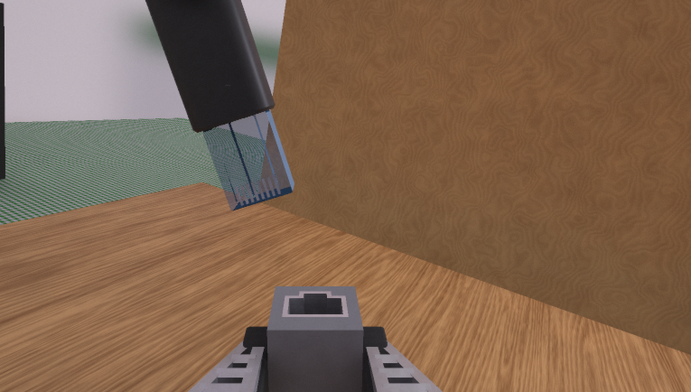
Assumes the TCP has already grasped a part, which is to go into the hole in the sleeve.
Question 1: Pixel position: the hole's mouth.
(315, 306)
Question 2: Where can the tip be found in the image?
(264, 197)
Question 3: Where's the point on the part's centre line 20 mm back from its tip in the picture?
(227, 92)
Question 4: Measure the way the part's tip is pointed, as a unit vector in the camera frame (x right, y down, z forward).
[0.30, 0.94, 0.18]
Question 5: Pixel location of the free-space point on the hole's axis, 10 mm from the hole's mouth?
(315, 264)
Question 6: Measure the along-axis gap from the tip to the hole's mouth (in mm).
28.2
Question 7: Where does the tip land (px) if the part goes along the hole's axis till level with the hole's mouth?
(267, 334)
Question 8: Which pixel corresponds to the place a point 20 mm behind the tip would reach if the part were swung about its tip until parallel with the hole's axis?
(261, 87)
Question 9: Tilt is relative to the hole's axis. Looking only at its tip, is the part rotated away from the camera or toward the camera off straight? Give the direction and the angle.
Toward the camera, 2°
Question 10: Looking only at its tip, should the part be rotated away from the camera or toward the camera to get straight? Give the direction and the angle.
Away from the camera, 2°
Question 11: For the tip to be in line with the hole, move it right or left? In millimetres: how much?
10.1 mm right
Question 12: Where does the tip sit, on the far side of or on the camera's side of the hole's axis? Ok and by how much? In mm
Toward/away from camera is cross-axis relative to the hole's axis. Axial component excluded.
10.3 mm to the camera's side
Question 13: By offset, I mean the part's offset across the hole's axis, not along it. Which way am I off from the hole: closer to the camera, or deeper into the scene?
Closer to the camera.
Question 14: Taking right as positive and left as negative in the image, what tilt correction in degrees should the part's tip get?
-17°
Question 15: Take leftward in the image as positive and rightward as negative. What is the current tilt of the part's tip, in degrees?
-17°
